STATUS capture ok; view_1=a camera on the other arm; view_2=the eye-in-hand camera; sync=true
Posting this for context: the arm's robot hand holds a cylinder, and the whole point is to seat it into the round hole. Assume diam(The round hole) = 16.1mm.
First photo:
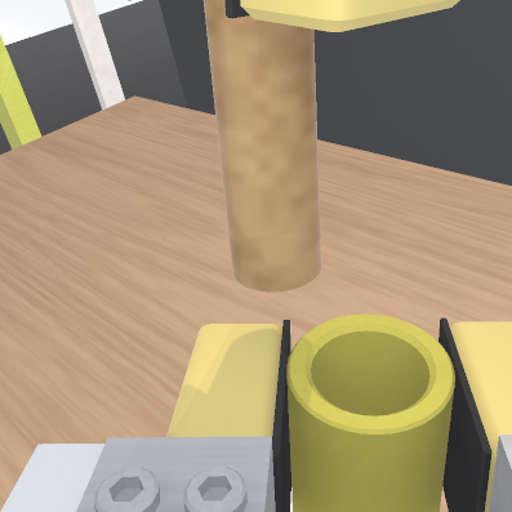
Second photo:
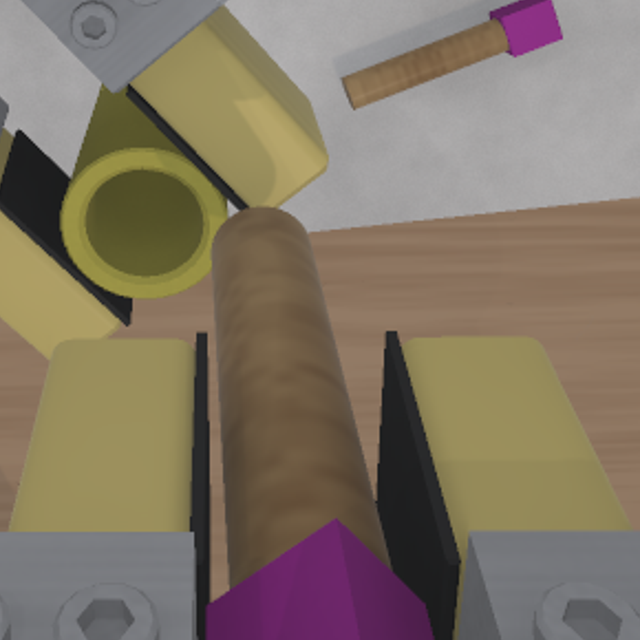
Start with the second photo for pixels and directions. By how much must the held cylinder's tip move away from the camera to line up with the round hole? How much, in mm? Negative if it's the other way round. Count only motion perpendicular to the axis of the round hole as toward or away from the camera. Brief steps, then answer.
The second photo: tip at (261, 251), round hole at (143, 226)
The first photo: tip at (277, 266), round hole at (370, 365)
Let g be the gap along the axis, d the offset away from the second photo's camera, and s the offset to the right in the second photo
s ≈ 15.3 mm
In the second photo it looks 1.0 mm out along the axis: 0.45 g + 0.89 d - 0.11 s = 1.0
In the first photo it looks 12.6 mm out along the axis: 0.74 g + 0.54 d + 0.4 s = 12.6
Solving: g = 10.4 mm, d = -2.2 mm
So: 2.2

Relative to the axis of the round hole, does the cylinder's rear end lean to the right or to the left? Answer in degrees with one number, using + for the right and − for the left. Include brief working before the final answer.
Tip at (261, 251)
50 mm back along its center line: (305, 548)
If it were straight, that would be at (286, 545)
The difference has a component of 19.8 px to the right
At about 12.58 px/mm, that's 19.8 / 12.58 = 1.6 mm
Its rear end leans asin(1.6 / 50) = 2° that way, so its tip points to the left
So: 2
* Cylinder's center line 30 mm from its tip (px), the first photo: (262, 52)
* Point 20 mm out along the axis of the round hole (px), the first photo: (374, 238)
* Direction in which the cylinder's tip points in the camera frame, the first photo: [0.03, 0.90, 0.43]
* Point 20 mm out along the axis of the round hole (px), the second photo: (132, 303)
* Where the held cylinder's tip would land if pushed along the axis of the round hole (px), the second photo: (258, 216)
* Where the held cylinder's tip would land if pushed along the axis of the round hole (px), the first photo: (279, 324)
